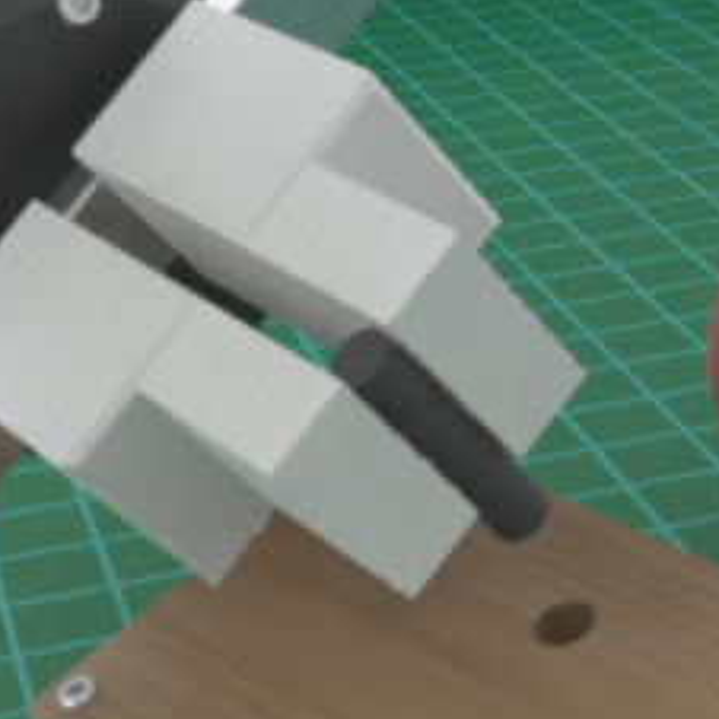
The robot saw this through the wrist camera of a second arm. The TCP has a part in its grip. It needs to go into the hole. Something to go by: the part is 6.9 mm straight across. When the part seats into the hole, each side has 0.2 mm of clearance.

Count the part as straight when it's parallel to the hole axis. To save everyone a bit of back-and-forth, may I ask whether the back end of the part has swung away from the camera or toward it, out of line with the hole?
Toward

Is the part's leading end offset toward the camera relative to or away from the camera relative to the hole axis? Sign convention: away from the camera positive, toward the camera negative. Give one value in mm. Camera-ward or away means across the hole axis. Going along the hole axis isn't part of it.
0.0

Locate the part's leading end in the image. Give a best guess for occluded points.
(521, 514)

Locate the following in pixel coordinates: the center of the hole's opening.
(564, 623)

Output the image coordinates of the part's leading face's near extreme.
(531, 535)

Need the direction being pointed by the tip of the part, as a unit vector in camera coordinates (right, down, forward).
[0.51, 0.44, 0.74]

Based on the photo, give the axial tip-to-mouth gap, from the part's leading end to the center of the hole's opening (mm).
15.8

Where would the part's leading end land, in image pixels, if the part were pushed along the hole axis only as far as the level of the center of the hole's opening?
(564, 623)

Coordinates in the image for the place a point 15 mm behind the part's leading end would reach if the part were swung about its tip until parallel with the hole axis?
(477, 401)

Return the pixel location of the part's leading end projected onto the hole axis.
(521, 514)
